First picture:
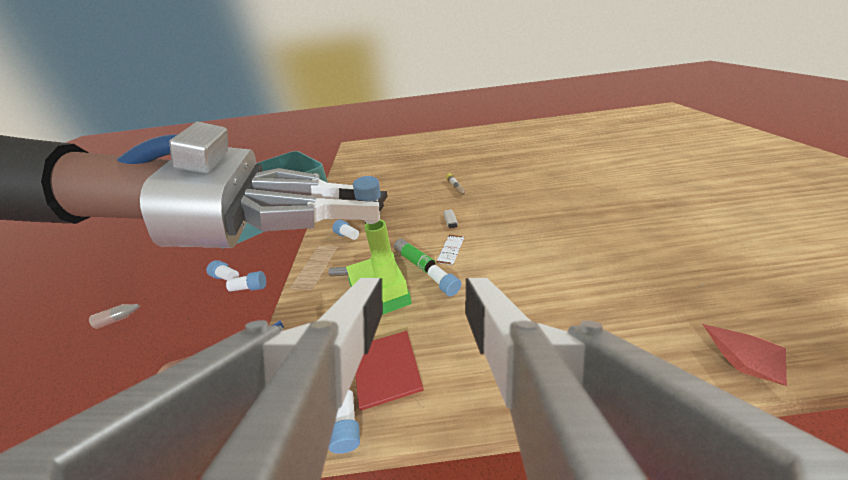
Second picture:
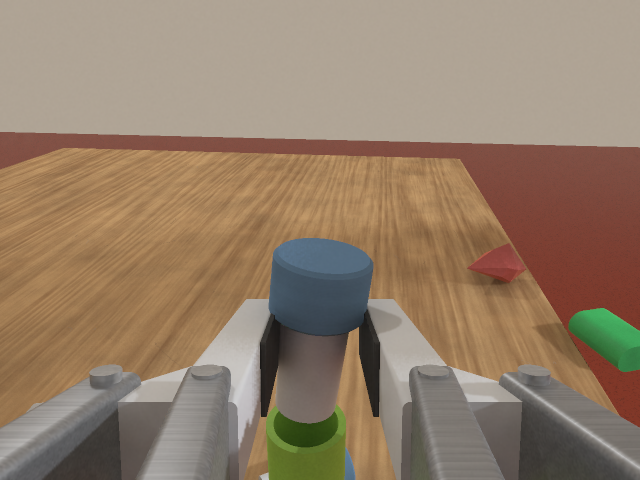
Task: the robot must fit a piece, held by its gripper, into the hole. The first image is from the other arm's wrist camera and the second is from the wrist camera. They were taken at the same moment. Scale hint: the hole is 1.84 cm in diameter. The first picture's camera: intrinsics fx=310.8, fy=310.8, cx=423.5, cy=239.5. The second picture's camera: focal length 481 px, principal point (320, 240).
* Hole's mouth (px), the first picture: (375, 225)
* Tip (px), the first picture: (372, 218)
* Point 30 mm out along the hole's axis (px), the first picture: (369, 200)
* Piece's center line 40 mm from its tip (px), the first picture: (366, 185)
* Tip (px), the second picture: (305, 402)
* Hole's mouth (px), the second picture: (306, 422)
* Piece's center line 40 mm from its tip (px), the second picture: (322, 267)
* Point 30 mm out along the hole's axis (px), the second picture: (304, 331)
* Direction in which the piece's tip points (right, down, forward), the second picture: [-0.11, 0.93, 0.34]
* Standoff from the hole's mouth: 8.4 mm
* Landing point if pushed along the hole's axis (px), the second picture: (305, 425)
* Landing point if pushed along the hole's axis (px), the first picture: (373, 225)
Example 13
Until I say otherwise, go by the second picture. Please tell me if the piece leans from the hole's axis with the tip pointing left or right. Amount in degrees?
Left, 7 degrees
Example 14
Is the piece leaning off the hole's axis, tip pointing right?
No
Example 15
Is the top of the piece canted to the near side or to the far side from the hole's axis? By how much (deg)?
Far side, 2 degrees
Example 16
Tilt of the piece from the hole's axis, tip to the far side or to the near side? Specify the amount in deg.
Near side, 2 degrees
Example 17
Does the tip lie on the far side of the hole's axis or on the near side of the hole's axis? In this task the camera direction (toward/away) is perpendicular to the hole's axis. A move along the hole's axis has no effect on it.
Near side
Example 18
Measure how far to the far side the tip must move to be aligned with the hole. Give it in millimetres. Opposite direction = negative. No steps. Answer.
+1.4
